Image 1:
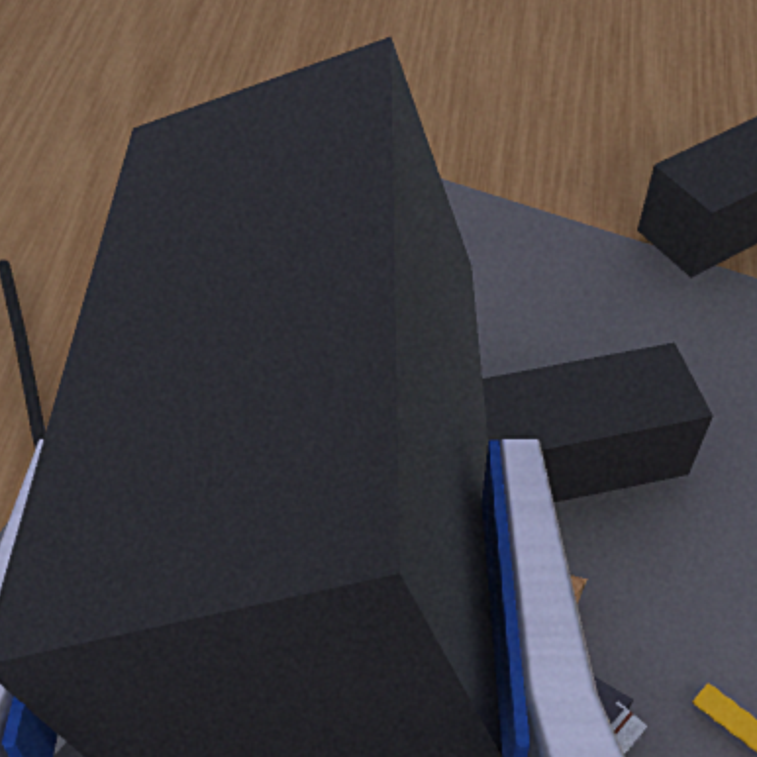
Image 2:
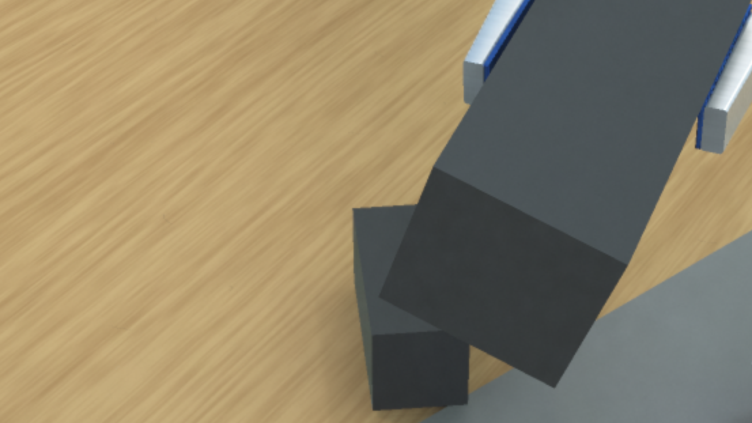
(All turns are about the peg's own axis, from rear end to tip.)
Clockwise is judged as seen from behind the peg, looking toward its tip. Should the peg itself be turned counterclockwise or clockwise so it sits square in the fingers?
clockwise
